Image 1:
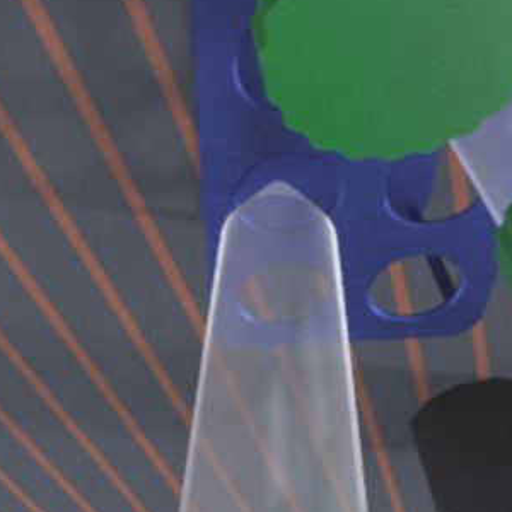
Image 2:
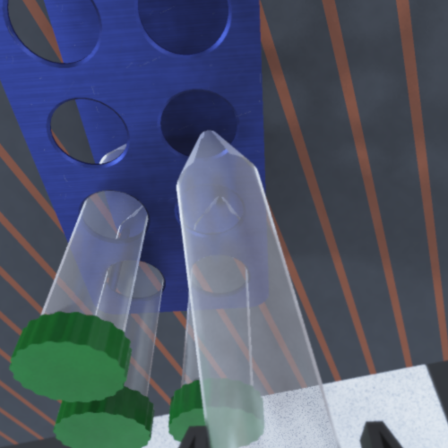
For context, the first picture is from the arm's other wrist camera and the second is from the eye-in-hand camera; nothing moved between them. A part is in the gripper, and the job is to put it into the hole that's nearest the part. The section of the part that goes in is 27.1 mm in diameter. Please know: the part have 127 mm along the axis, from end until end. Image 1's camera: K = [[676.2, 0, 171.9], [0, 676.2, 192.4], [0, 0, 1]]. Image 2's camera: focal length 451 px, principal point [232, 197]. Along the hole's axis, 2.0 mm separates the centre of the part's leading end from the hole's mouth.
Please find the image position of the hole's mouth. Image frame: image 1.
[289, 196]

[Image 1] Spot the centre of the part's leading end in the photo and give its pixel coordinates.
[278, 192]

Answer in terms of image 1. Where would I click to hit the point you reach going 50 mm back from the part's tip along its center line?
[276, 315]

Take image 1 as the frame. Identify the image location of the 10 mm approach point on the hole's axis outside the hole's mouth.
[295, 220]

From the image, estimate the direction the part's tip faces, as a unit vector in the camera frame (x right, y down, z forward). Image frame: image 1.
[0.14, -0.50, 0.85]

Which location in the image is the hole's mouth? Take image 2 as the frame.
[198, 127]

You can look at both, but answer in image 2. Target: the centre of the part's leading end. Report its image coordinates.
[208, 137]

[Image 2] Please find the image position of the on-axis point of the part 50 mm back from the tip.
[231, 248]

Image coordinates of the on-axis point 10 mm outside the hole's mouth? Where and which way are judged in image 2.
[197, 142]

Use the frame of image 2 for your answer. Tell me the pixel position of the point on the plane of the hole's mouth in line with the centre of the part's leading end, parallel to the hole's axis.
[208, 135]

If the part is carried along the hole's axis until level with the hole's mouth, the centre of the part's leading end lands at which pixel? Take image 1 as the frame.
[277, 187]

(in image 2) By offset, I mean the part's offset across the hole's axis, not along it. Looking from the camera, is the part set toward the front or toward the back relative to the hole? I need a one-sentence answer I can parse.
It is set toward the back.

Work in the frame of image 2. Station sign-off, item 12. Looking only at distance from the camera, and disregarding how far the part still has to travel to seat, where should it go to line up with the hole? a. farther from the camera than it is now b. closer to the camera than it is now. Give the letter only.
b

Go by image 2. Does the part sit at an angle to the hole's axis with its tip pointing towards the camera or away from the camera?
towards

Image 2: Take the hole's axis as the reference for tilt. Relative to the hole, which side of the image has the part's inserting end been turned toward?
Left

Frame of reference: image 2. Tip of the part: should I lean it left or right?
Right.

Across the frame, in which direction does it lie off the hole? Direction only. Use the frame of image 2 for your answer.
right

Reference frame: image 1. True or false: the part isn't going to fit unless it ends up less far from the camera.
False

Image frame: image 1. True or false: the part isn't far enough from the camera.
True
